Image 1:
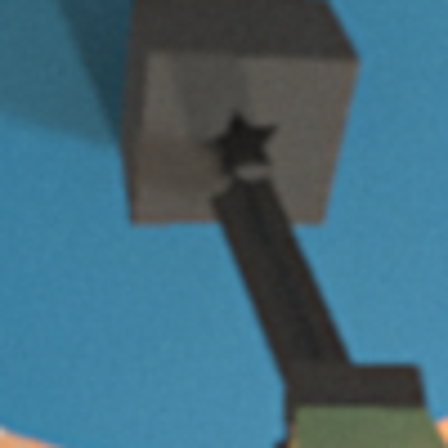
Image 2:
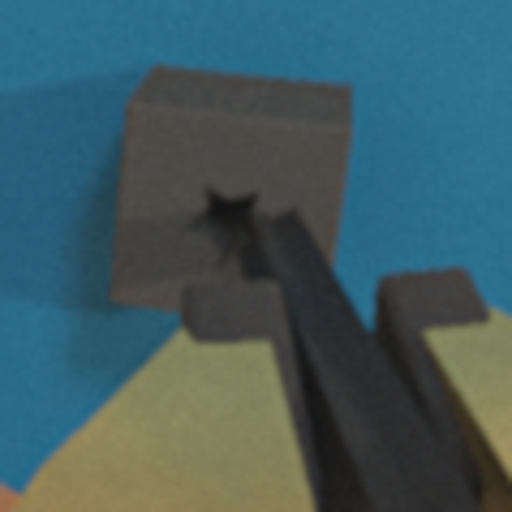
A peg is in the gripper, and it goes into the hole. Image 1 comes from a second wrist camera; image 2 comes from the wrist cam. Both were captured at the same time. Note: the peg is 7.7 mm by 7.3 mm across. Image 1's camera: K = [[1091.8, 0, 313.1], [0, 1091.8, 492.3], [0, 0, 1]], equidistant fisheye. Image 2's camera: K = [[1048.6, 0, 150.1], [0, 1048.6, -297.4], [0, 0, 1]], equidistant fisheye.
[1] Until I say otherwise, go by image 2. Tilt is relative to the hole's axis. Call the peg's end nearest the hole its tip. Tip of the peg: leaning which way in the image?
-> Left

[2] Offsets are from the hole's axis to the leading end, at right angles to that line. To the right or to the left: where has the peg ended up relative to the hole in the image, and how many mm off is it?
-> To the right, 5.0 mm

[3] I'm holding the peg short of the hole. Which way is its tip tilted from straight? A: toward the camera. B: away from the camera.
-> B

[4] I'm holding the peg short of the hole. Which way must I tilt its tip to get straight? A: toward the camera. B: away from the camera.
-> A
